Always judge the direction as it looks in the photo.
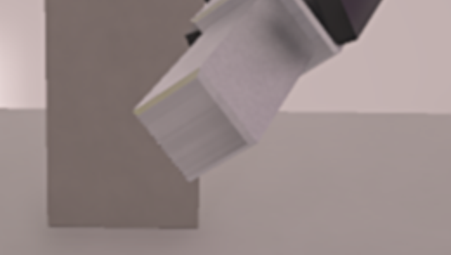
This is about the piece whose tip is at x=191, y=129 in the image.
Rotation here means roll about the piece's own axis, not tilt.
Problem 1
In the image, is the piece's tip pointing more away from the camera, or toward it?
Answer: toward
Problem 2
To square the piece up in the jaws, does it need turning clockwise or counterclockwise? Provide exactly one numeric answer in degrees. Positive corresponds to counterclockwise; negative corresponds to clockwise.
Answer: -13
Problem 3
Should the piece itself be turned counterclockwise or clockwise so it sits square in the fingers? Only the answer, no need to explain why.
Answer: clockwise
